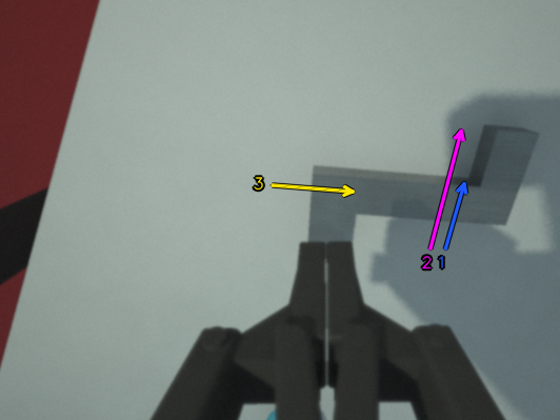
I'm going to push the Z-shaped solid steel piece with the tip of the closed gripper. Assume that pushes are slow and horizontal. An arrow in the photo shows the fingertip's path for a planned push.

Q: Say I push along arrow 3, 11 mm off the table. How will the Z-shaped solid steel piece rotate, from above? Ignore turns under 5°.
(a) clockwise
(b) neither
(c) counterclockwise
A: b
